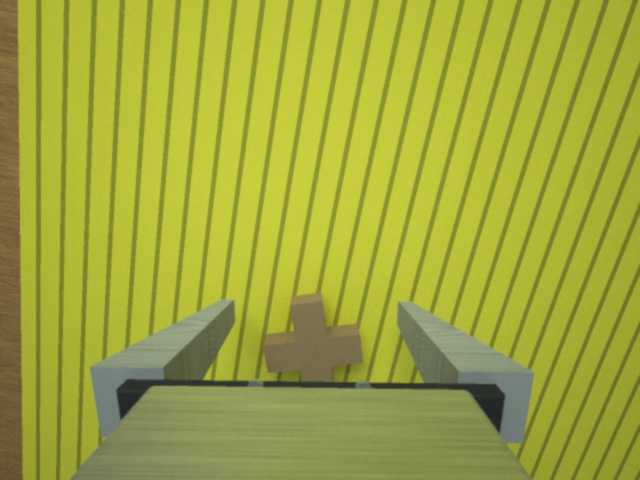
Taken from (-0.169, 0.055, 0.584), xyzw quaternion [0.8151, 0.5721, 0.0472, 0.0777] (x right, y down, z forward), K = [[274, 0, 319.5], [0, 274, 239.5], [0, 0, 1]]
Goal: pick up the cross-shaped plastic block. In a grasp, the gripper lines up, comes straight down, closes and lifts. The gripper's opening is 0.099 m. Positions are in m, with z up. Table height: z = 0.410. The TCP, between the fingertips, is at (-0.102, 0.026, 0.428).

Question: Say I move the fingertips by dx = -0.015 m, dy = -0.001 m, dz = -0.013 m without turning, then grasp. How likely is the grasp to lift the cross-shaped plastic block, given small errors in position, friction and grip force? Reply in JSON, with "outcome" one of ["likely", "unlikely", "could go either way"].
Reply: {"outcome": "unlikely"}

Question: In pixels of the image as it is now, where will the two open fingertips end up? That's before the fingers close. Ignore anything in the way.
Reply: (230, 282) and (382, 283)
